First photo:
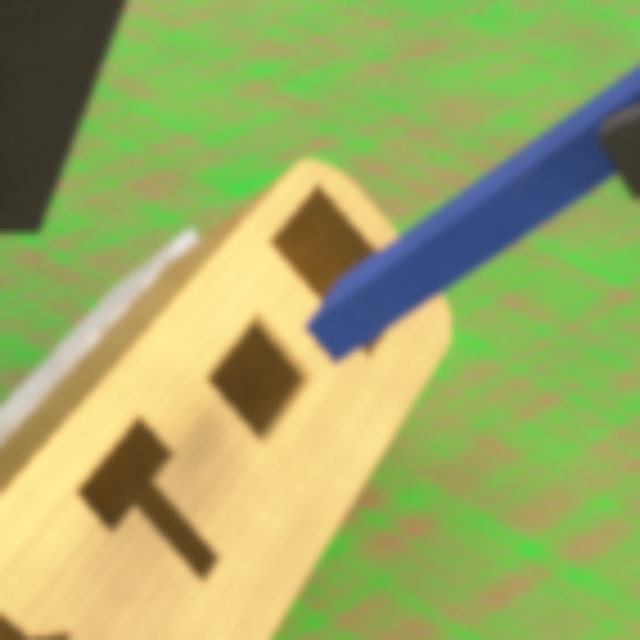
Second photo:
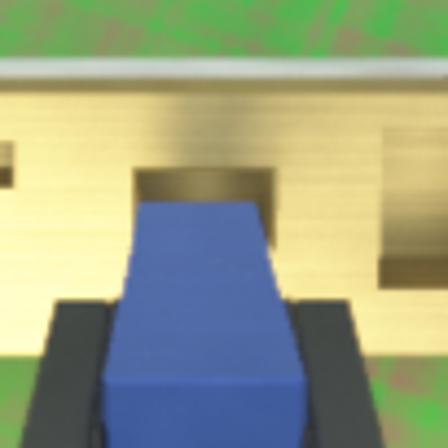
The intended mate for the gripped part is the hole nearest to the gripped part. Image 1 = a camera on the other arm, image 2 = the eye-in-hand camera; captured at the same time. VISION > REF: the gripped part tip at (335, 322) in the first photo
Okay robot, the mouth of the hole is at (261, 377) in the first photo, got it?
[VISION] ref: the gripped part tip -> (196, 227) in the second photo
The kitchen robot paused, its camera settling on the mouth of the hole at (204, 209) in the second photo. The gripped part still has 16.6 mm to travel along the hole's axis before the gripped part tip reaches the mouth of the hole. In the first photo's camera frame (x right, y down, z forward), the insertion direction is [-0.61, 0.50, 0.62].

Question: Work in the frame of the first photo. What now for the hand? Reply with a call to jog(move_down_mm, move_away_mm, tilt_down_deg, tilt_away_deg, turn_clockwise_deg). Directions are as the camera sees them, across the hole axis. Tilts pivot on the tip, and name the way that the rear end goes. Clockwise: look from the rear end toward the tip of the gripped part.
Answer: jog(0.4, 1.3, 0, 0, 0)
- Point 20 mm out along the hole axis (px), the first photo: (357, 310)
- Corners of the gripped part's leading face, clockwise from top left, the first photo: (336, 280), (368, 316), (334, 366), (301, 328)
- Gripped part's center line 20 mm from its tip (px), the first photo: (439, 249)
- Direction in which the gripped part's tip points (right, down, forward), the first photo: [-0.61, 0.50, 0.61]
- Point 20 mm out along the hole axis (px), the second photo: (205, 236)
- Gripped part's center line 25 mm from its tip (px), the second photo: (198, 266)
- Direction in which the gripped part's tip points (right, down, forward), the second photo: [-0.01, -0.24, 0.97]
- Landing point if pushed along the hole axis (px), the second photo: (196, 206)
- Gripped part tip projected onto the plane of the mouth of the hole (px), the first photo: (255, 377)
